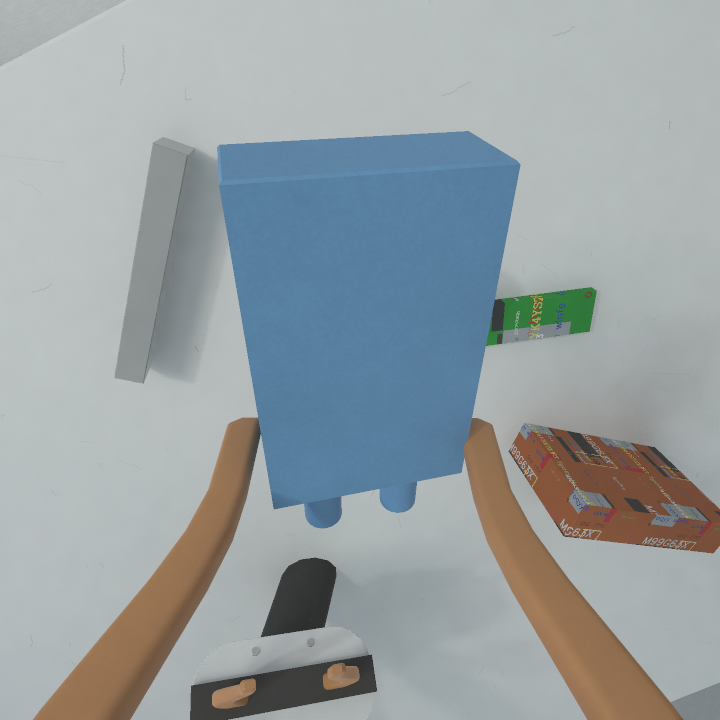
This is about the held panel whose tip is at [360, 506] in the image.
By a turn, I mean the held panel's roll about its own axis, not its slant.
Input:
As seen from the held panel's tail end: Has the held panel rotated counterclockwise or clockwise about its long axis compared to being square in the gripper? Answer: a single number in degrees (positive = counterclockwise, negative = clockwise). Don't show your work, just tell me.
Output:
14
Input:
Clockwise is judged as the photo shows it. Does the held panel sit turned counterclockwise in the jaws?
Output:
yes
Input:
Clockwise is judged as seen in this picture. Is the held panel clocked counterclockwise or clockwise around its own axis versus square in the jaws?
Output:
counterclockwise
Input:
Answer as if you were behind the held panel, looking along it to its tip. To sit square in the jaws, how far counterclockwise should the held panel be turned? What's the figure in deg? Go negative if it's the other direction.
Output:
-14
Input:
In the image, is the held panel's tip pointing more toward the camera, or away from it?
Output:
away
